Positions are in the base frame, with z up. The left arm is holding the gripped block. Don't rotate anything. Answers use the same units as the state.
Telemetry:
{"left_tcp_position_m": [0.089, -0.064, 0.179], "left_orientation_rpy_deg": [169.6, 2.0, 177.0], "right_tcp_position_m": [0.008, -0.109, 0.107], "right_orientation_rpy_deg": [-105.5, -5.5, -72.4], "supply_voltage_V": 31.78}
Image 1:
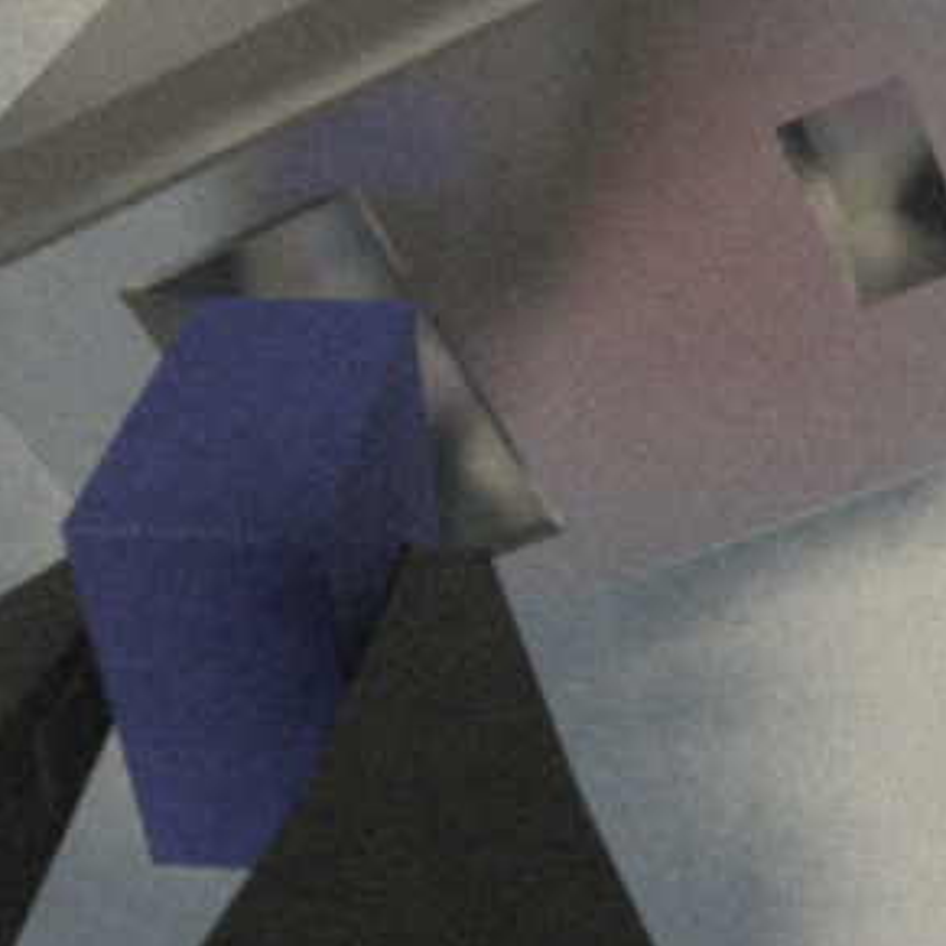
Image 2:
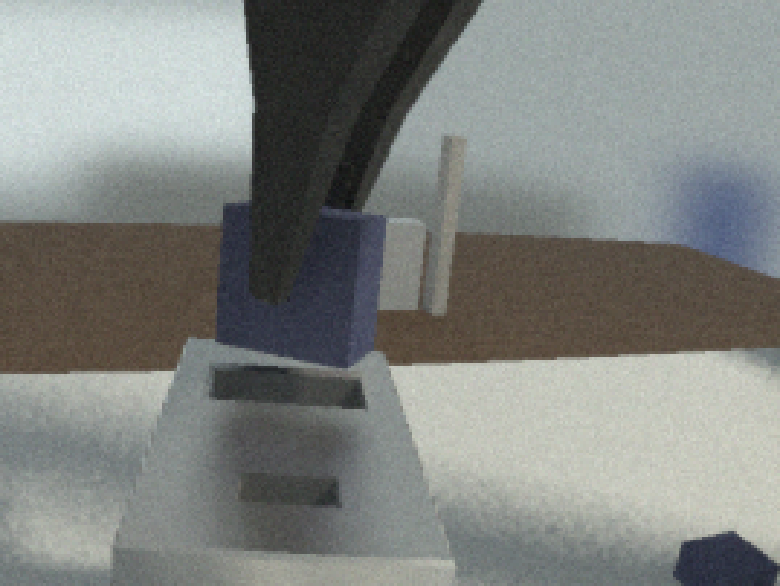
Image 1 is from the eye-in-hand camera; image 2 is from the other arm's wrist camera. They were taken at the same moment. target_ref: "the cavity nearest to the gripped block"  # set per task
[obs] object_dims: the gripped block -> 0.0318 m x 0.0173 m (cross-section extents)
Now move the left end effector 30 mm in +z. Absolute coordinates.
[0.089, -0.064, 0.209]
